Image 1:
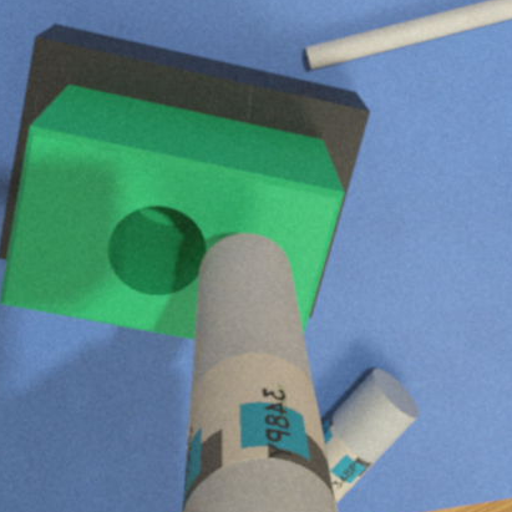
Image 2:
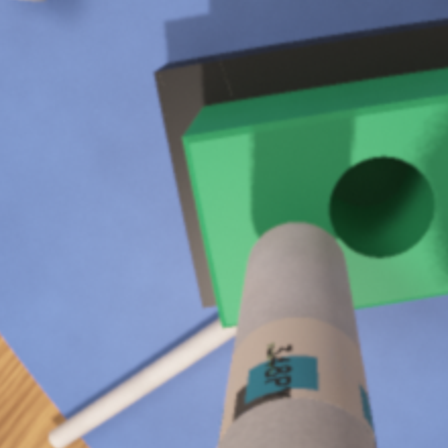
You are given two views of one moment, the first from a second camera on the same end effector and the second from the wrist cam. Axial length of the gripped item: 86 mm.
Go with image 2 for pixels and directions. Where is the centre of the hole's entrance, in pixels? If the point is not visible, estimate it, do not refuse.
[382, 208]

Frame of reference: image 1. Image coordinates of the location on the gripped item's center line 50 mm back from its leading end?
[255, 442]

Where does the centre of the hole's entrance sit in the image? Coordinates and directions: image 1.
[157, 251]

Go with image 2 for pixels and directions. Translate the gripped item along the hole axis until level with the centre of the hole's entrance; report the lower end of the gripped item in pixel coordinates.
[296, 246]

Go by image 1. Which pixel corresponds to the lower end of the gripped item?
[245, 273]

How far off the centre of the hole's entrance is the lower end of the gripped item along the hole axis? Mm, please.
13 mm

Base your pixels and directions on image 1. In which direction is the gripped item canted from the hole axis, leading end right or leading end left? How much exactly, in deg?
left, 0.4°

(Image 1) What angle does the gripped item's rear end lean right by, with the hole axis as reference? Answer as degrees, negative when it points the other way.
+0.4

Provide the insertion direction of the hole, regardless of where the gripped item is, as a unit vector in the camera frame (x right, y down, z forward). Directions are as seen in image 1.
[-0.05, -0.23, 0.97]

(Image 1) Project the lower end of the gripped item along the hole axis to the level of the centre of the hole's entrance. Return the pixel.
[243, 246]

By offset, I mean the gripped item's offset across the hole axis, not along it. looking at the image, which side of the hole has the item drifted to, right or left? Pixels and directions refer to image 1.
right

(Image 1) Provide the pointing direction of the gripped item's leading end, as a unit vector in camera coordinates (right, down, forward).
[-0.06, -0.23, 0.97]

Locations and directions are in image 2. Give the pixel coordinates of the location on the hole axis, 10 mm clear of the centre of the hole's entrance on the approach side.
[387, 223]

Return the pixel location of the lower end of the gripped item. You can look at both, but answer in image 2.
[296, 267]

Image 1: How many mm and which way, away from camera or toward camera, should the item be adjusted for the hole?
3 mm away from the camera.

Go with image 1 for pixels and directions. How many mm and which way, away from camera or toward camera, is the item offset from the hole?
3 mm toward the camera.

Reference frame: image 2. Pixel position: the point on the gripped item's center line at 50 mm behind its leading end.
[297, 403]

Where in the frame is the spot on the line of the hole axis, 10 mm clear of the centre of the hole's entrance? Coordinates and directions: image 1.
[152, 272]

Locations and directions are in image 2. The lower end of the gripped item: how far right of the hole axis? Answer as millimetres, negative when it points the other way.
-19

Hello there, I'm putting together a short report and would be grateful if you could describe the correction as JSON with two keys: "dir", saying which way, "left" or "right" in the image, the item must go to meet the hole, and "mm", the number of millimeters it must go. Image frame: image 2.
{"dir": "right", "mm": 19}
